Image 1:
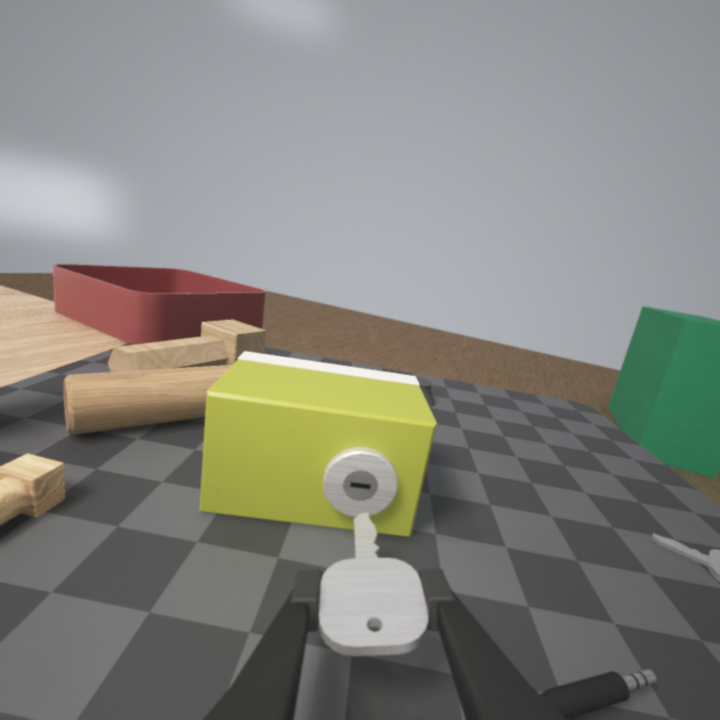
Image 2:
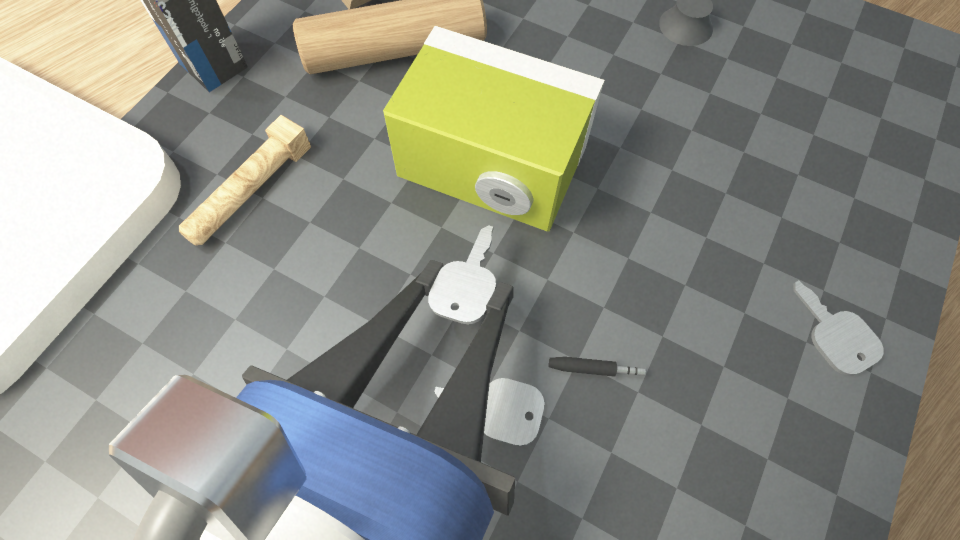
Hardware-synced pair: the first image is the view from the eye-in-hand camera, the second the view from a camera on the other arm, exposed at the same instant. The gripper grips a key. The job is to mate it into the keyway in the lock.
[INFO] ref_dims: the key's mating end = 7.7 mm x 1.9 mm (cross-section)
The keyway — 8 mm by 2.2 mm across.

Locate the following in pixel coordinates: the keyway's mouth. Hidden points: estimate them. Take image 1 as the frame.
[360, 485]
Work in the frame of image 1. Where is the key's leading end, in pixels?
[364, 515]
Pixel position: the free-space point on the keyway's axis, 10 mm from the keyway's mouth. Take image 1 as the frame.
[361, 501]
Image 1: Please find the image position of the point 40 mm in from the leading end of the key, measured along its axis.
[373, 614]
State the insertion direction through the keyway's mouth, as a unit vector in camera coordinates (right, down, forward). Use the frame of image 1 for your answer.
[-0.02, -0.27, 0.96]
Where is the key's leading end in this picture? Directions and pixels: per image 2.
[491, 227]
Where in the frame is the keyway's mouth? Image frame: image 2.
[502, 197]
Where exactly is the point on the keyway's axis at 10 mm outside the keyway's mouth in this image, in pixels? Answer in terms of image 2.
[494, 213]
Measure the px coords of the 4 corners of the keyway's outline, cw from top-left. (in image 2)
[494, 193], [510, 198], [509, 201], [494, 195]
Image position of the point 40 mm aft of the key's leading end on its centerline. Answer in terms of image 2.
[459, 299]
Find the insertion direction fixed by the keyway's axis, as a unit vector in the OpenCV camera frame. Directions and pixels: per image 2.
[0.39, -0.83, 0.39]
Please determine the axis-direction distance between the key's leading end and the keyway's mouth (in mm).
17 mm
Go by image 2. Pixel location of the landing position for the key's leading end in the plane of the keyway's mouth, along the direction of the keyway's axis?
[504, 198]
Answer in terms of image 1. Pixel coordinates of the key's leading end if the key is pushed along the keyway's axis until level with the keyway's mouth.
[363, 487]
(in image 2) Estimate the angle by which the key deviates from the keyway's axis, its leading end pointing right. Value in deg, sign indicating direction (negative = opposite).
-1
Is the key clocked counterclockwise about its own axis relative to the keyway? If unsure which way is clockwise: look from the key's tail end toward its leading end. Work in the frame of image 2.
yes
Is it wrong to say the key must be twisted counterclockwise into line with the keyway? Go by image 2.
Yes
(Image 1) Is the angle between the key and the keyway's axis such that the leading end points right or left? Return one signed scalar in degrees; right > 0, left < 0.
-1
